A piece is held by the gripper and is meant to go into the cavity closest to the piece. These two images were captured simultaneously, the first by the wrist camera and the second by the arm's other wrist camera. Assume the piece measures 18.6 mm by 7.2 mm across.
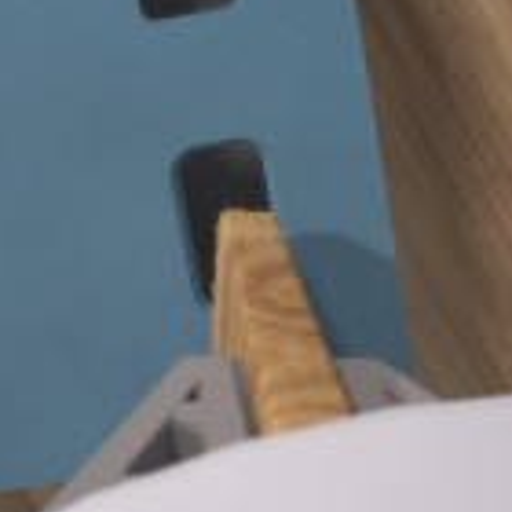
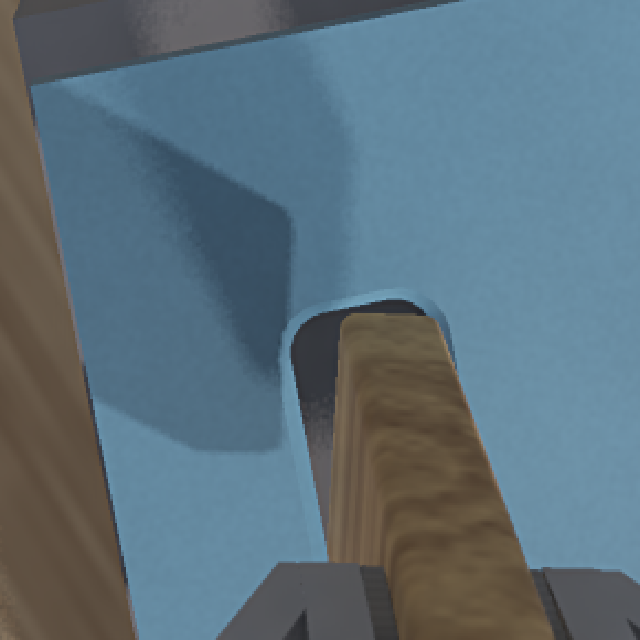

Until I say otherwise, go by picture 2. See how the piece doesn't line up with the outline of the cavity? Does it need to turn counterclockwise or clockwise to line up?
counterclockwise
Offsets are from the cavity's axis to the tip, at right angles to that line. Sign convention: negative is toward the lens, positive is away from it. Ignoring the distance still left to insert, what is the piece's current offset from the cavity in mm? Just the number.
-4.0
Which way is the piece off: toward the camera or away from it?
Toward the camera, 4.0 mm.
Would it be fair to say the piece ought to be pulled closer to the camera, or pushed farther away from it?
pushed
